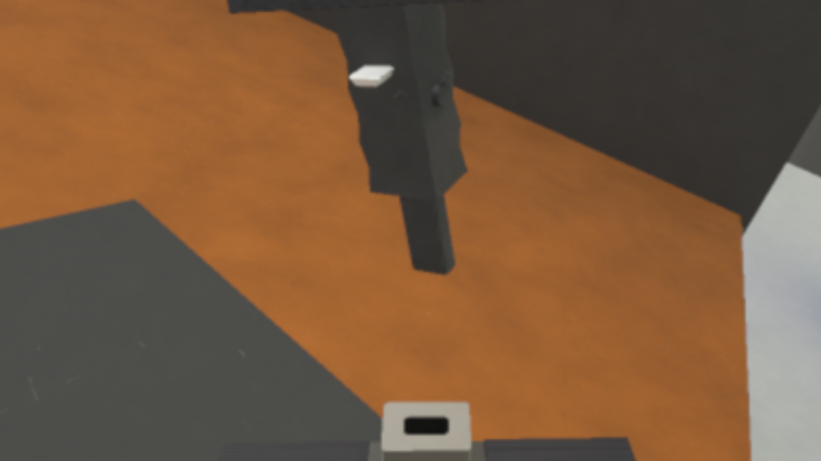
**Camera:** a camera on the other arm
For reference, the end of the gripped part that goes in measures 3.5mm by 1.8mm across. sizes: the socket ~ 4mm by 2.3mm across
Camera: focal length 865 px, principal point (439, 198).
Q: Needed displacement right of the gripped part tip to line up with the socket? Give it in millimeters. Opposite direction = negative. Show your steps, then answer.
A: Leading end at (434, 267), socket at (426, 425)
Gap along the axis ≈ 12.8 mm
Pushed straight in, it lands at (434, 384)
Its miss has a component of 8.7 px right
Scale that way ≈ 11.22 px/mm
Offset = 8.7 / 11.22 = 0.8 mm
Answer: -0.8

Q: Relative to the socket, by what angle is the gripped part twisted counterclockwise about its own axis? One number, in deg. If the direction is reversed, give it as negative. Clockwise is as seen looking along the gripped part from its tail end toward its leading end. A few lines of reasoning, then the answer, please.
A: Across its leading end, its midline runs from (416, 264) to (452, 270)
Matched to the socket, that would run from (413, 270) to (454, 264)
So it's rolled about 29° clockwise
Answer: -29

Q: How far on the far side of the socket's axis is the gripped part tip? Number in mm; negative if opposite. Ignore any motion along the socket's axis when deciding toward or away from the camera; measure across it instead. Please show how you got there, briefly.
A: Leading end at (434, 267), socket at (426, 425)
Gap along the axis ≈ 12.8 mm
Pushed straight in, it lands at (434, 384)
Its miss has a component of 41.4 px away from the camera
Scale that way ≈ 7.68 px/mm
Offset = 41.4 / 7.68 = 5.4 mm
Answer: 5.4

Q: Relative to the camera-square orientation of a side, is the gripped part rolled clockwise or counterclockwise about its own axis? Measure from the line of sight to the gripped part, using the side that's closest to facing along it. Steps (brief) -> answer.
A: Across its leading end, its midline runs from (416, 264) to (452, 270)
Square to the camera, that would run from (413, 270) to (454, 263)
So it's rolled about 34° clockwise
Answer: Clockwise

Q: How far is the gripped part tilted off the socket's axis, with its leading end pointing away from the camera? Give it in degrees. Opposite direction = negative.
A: -1

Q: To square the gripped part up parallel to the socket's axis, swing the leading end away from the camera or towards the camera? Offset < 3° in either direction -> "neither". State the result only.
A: neither

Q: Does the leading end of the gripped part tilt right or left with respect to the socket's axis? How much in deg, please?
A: Right, 8°

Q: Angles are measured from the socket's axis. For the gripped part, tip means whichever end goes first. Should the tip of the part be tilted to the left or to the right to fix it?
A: The tip should be tilted to the left.
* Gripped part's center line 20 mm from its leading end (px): (394, 40)
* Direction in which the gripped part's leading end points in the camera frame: [0.15, 0.88, 0.45]
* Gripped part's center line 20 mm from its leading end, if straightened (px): (433, 39)
